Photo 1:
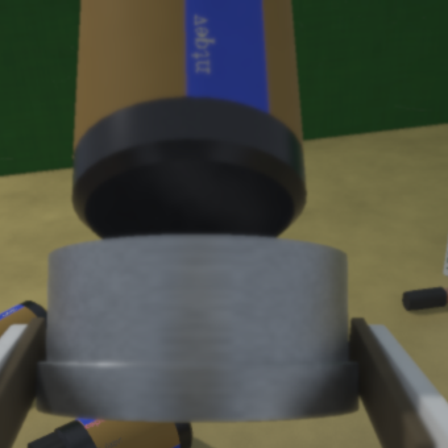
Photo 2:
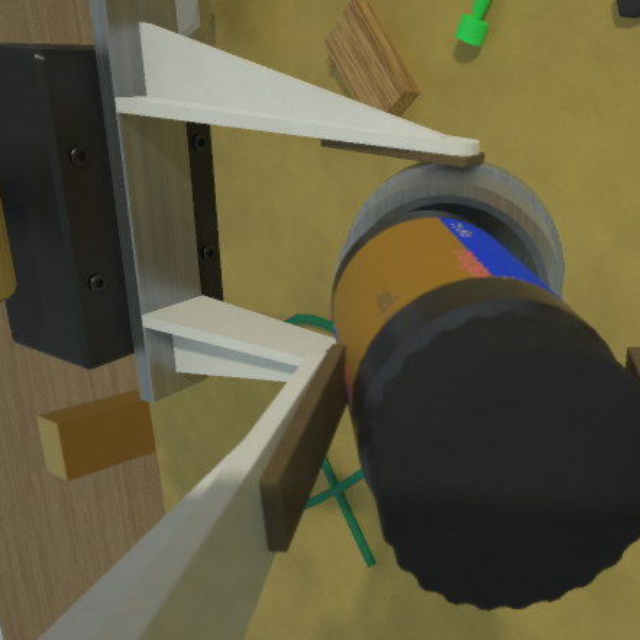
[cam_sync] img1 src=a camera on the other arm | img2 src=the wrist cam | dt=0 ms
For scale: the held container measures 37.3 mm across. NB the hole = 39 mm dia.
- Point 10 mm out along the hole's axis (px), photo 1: (198, 201)
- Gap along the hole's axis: 6 mm
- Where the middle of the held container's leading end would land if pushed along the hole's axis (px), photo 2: (426, 290)
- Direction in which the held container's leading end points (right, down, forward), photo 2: [-0.24, -0.37, 0.90]

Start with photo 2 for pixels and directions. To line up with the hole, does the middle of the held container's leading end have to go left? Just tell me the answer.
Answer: No
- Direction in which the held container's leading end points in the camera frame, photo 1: [0.02, 0.94, -0.34]
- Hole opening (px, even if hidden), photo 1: (197, 261)
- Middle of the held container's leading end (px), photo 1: (189, 217)

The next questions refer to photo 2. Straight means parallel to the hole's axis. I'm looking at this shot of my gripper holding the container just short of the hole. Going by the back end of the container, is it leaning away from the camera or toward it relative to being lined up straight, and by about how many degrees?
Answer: Toward the camera, 5°

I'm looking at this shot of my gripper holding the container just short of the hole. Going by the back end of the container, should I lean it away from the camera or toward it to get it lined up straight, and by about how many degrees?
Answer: Away from the camera, 5°
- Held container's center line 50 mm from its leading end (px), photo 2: (485, 409)
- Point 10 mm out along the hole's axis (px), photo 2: (443, 313)

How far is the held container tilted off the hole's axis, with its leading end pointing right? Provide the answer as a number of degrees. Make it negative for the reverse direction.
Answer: -16
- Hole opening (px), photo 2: (447, 297)
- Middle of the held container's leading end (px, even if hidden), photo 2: (423, 299)
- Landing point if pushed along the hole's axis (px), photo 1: (189, 257)
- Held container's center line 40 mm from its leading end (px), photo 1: (186, 19)
